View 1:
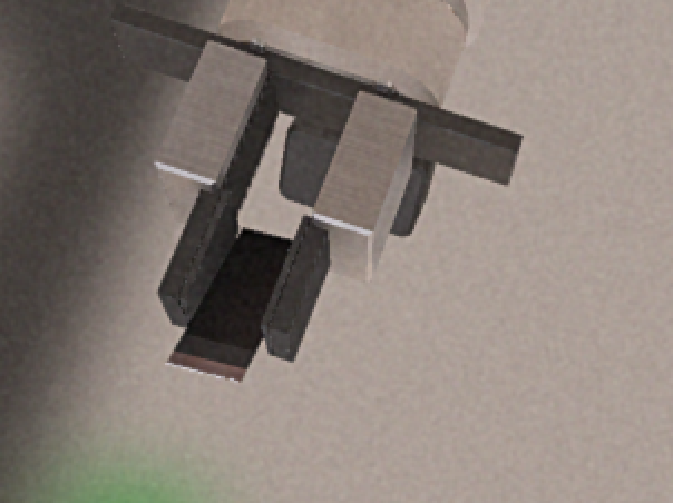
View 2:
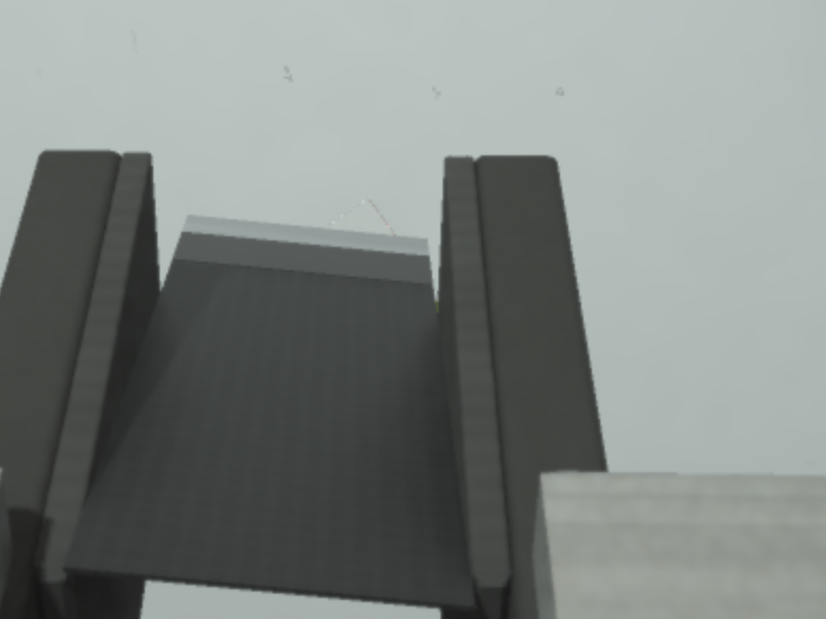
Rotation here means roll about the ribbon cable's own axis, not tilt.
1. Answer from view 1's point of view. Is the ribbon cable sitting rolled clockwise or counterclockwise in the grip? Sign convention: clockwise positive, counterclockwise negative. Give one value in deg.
-5

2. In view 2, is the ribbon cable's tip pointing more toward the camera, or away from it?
Away

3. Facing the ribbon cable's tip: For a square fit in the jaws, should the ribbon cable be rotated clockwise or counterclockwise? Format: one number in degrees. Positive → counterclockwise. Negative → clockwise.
-5

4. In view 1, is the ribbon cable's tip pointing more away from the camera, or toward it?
Toward
